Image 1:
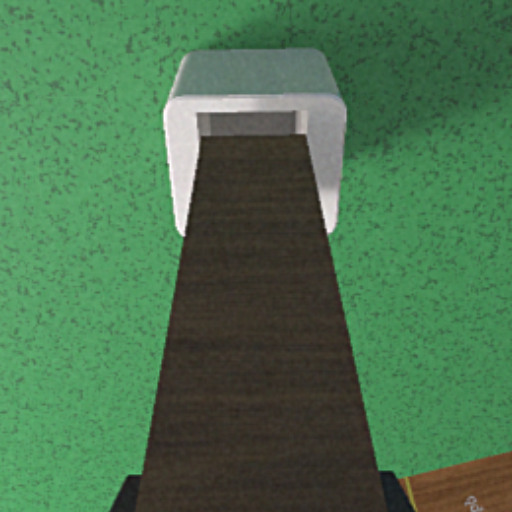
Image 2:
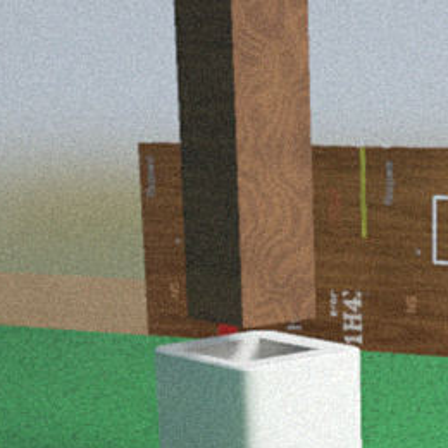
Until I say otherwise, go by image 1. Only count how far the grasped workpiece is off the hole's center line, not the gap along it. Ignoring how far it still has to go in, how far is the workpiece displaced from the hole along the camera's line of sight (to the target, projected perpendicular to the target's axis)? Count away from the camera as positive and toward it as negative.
+1.6 mm

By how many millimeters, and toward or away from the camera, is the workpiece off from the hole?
1.6 mm away from the camera.

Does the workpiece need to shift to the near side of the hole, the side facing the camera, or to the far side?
near
